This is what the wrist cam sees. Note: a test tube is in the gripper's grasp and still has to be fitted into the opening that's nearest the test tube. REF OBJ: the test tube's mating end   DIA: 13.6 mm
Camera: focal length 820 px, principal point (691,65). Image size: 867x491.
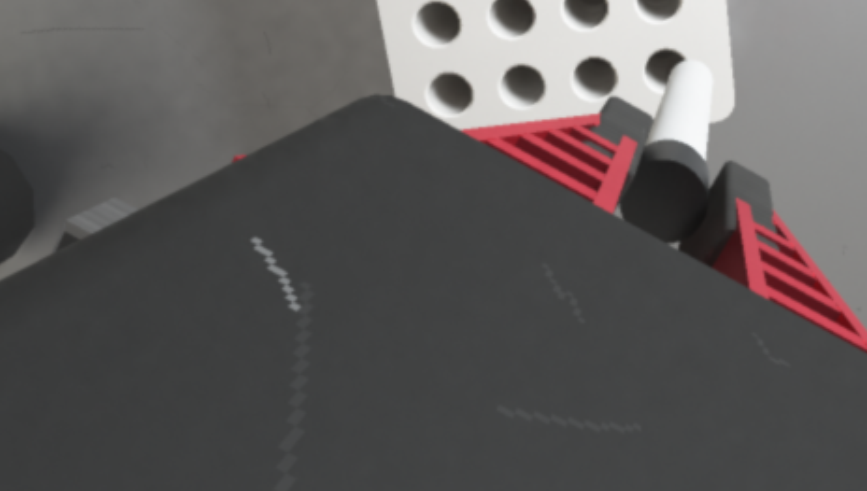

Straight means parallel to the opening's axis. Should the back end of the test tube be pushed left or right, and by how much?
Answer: Right, 6°
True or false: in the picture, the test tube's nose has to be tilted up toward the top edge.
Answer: True
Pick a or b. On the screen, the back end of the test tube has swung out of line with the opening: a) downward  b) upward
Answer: b
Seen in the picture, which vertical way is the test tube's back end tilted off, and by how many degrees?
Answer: Up, 3°
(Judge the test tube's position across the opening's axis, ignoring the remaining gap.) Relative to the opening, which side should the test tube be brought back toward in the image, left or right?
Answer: Left
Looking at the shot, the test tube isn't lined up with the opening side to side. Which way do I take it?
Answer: Left
